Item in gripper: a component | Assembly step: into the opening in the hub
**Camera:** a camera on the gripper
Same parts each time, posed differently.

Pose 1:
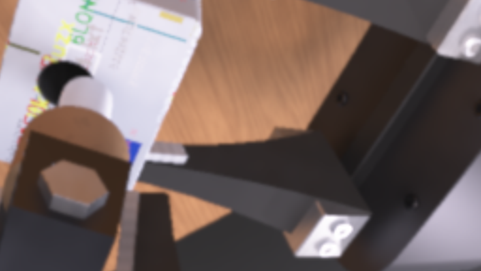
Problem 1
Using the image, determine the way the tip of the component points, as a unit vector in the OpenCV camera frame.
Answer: [-0.02, -0.40, 0.92]

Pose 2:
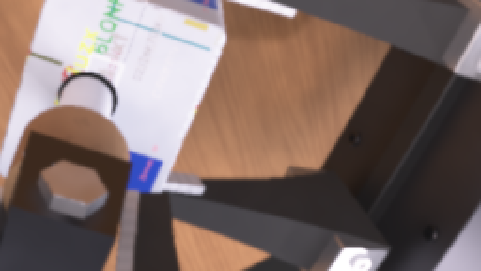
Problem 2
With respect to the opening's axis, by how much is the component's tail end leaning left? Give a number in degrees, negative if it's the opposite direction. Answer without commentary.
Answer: 0
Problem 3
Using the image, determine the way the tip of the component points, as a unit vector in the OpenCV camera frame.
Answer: [-0.02, -0.40, 0.92]

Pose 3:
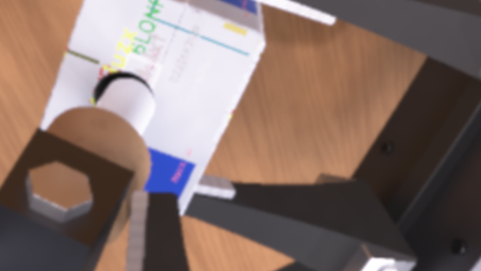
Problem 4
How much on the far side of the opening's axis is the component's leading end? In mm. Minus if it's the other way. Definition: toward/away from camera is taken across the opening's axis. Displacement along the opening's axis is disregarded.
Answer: 0
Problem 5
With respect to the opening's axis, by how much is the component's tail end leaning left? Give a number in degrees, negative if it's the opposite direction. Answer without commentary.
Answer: 10
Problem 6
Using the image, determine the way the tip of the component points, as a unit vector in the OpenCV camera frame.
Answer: [0.21, -0.39, 0.90]

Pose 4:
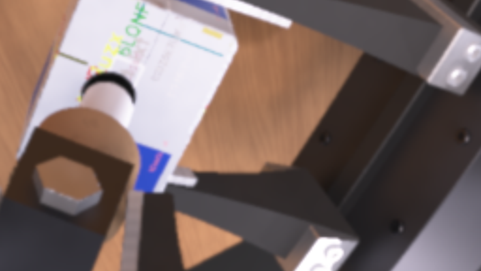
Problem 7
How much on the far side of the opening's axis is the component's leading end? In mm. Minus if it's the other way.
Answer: -5
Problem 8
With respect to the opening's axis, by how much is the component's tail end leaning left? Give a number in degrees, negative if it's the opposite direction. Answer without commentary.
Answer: 10
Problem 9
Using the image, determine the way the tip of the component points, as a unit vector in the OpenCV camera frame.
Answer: [0.09, -0.36, 0.93]
